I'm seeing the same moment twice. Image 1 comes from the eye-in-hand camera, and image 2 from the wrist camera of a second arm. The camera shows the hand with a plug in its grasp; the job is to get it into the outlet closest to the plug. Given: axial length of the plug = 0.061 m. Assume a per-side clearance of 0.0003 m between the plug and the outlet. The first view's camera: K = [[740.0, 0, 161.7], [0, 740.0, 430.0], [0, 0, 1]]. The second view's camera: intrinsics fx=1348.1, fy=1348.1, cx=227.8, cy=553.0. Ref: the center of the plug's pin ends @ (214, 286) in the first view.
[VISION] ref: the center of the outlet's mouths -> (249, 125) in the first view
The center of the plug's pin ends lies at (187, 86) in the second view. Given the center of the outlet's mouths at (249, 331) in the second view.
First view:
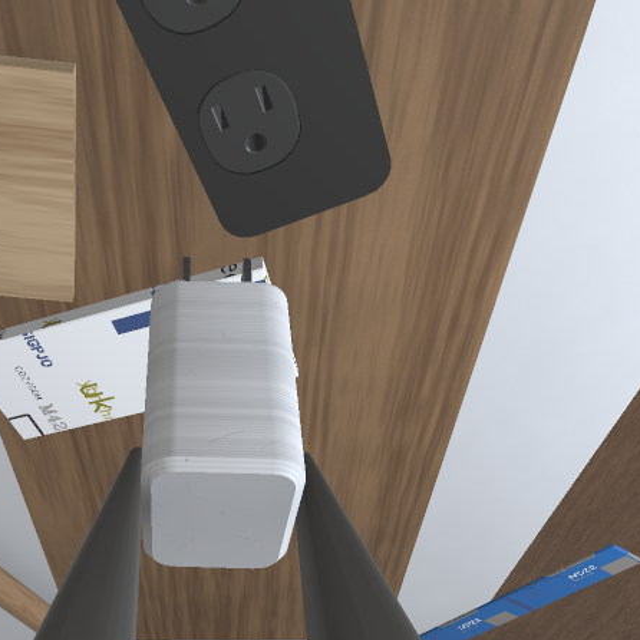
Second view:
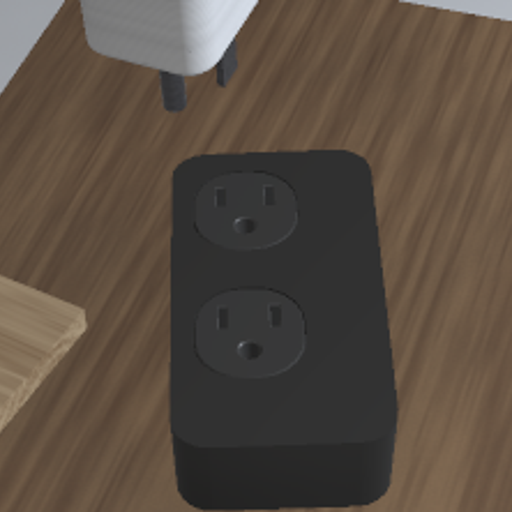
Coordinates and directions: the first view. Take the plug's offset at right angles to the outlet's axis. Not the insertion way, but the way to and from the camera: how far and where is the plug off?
1 mm too far from the camera

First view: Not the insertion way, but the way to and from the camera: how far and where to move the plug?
1 mm closer to the camera

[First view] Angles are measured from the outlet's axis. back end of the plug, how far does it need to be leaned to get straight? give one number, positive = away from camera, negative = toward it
-2.8°

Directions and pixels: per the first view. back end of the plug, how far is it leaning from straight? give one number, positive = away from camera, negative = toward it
+2.8°

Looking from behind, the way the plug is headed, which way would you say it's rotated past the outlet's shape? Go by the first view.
Clockwise.

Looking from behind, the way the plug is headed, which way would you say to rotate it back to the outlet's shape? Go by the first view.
Counterclockwise.

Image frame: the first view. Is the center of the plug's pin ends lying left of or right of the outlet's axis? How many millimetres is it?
Left, 11 mm

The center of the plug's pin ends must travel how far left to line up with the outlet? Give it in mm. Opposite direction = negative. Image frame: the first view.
-11
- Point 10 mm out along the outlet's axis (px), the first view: (250, 143)
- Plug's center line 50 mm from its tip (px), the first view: (217, 473)
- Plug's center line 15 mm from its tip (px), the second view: (181, 22)
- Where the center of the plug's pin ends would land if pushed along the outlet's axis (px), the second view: (204, 326)
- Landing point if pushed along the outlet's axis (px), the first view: (210, 133)
